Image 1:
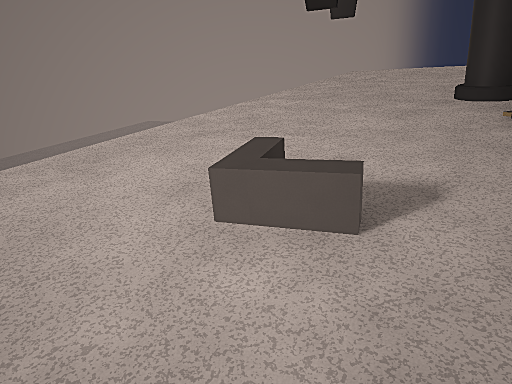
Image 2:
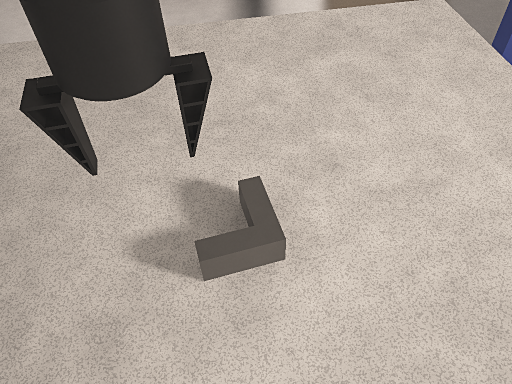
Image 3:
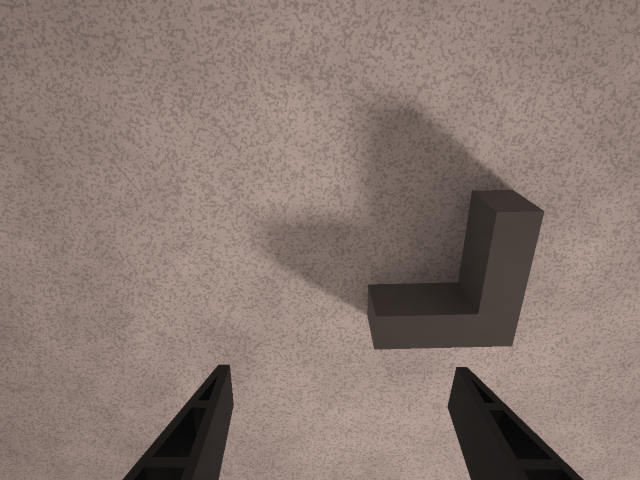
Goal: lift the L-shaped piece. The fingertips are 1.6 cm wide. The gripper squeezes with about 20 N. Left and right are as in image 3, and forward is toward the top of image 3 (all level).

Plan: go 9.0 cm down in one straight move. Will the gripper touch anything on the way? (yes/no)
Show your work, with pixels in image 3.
Path of the gripper's tip: (342, 386) to (331, 251)
Height above the table: 10.5 cm to 1.5 cm
Nothing is in the way.
Answer: no
